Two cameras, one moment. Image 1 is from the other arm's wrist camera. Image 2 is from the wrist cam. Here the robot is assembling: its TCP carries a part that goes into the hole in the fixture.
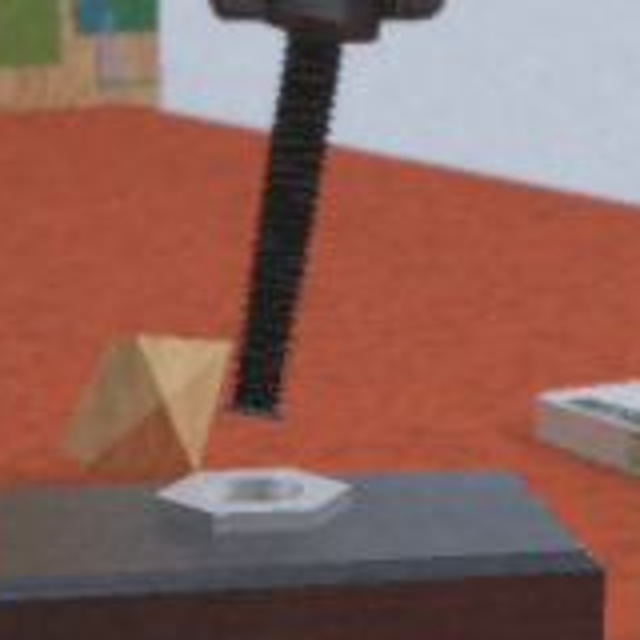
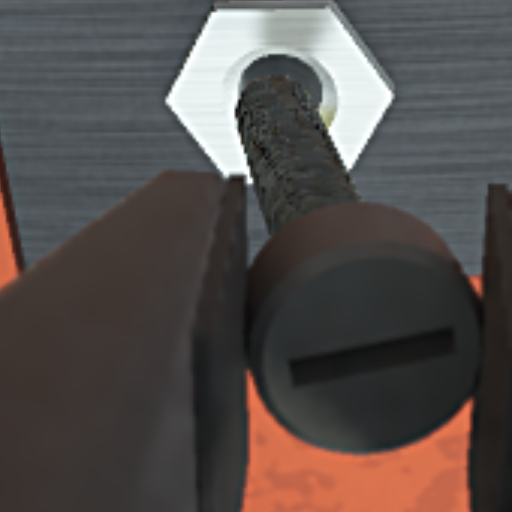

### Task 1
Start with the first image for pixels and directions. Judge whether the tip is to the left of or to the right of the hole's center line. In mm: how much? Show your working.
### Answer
Tip at (252, 416), hole at (253, 490)
Gap along the axis ≈ 6.4 mm
Pushed straight in, it lands at (254, 483)
Its miss has a component of 0.6 px to the right
Scale that way ≈ 10.87 px/mm
Offset = 0.6 / 10.87 = 0.1 mm
Answer: right, 0.1 mm

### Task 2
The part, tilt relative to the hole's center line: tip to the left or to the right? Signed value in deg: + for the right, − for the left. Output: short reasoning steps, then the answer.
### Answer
Tip at (252, 416)
30 mm back along its center line: (307, 92)
If it were straight, that would be at (246, 84)
The difference has a component of 60.9 px to the right
At about 11.11 px/mm, that's 60.9 / 11.11 = 5.5 mm
Its back end leans asin(5.5 / 30) = 11° that way, so its tip points to the left
Answer: -11

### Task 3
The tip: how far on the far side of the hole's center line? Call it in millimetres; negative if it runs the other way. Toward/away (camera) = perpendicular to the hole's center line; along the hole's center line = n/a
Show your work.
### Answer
The first image: tip at (252, 416), hole at (253, 490)
The second image: tip at (273, 111), hole at (278, 99)
Let g be the gap along the axis, d the offset away from the first image's camera, and s the offset to the right in the first image
s ≈ 0.1 mm
In the first image it looks 6.8 mm out along the axis: 0.97 g + 0.24 d = 6.8
In the second image it looks 1.0 mm out along the axis: 0.49 g - 0.87 d - 0.1 s = 1.0
Solving: g = 6.4 mm, d = 2.4 mm
Answer: 2.4

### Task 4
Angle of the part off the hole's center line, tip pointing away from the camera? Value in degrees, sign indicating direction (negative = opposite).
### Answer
-14
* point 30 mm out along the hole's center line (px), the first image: (247, 160)
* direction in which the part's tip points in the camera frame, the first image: [-0.17, 0.99, 0.03]
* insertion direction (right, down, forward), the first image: [0.00, 0.96, 0.28]
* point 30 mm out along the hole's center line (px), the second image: (239, 333)
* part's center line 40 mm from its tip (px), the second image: (367, 342)
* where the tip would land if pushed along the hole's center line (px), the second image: (280, 72)

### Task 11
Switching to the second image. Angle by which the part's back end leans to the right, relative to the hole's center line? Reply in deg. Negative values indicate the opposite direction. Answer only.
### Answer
9

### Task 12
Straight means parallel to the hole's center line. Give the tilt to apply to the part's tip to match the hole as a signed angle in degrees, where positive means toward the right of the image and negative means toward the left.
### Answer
+9°
